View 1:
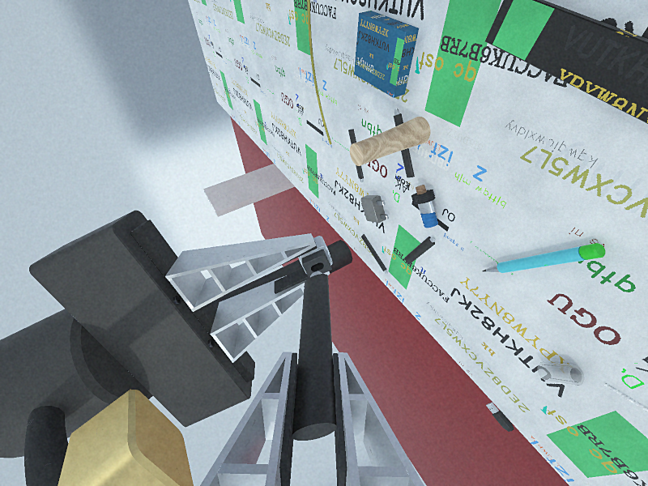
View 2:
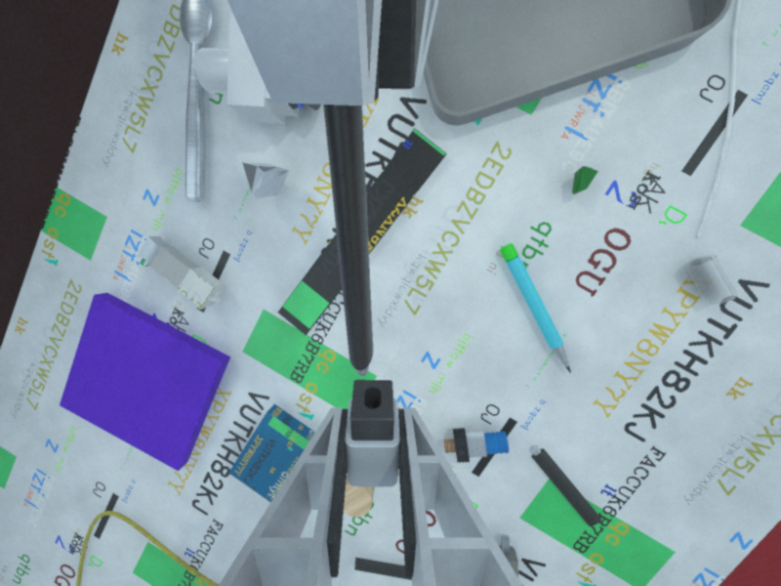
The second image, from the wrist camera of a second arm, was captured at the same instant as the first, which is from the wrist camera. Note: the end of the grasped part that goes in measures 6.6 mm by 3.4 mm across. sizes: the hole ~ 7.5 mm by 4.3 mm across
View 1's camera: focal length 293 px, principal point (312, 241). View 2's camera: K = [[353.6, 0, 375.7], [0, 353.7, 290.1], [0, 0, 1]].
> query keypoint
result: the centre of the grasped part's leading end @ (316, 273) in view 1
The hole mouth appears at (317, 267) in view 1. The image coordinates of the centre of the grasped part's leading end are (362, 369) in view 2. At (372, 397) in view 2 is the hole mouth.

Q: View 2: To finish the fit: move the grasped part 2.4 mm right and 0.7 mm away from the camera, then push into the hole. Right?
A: No. Swing the grasped part's rear end 6.5 deg away from the camera, pivoting on its tip. Then make that move, and slide it straight in.
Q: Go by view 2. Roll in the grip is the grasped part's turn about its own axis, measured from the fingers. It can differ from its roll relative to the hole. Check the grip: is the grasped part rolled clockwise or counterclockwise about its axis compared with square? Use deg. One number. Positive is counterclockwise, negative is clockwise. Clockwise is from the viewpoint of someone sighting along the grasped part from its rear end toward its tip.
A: 24.7
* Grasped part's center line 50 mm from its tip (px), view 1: (315, 345)
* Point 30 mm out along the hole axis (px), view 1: (324, 298)
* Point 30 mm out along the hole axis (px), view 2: (372, 294)
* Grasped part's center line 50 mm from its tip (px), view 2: (346, 149)
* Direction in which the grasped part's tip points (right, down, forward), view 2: [0.03, 0.82, 0.58]
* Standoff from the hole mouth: 9.9 mm
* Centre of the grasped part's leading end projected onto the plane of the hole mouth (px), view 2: (363, 400)
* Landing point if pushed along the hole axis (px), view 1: (314, 264)
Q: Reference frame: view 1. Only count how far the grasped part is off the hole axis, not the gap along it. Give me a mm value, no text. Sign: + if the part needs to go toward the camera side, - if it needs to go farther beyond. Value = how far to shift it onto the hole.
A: -2.1
